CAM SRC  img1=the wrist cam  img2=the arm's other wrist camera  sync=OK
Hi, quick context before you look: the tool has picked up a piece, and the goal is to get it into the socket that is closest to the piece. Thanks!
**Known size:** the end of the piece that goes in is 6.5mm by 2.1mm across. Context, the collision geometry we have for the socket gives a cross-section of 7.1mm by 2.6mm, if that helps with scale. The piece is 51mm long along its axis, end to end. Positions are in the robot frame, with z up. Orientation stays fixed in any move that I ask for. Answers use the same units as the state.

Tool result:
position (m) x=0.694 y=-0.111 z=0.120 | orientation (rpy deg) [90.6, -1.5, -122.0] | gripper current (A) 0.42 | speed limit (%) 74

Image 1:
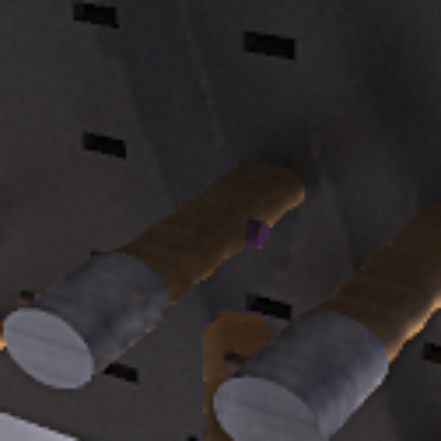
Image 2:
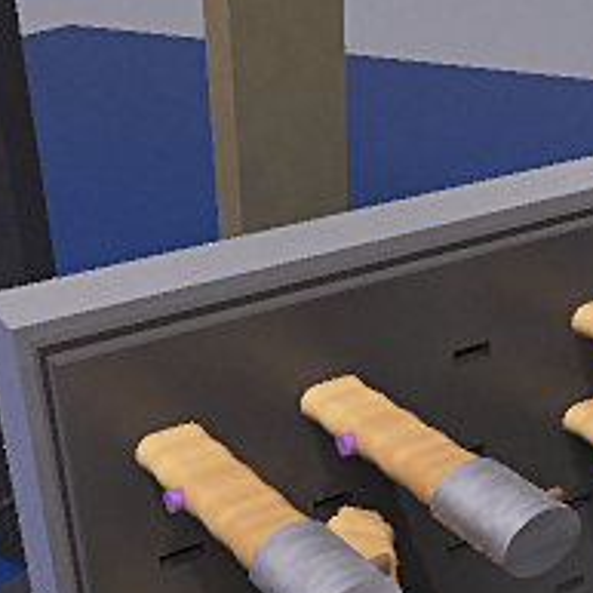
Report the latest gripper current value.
0.42 A
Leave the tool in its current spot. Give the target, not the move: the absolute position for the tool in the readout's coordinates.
x=0.694 y=-0.111 z=0.120
